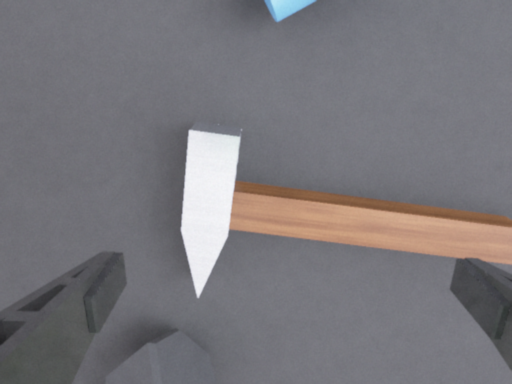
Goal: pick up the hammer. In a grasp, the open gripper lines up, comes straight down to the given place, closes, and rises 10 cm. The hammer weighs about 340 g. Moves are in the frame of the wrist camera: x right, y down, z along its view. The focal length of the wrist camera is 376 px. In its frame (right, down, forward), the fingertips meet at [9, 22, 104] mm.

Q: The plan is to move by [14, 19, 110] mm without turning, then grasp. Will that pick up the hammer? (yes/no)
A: no

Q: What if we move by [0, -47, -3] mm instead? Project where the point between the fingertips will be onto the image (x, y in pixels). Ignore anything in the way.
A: [290, 97]
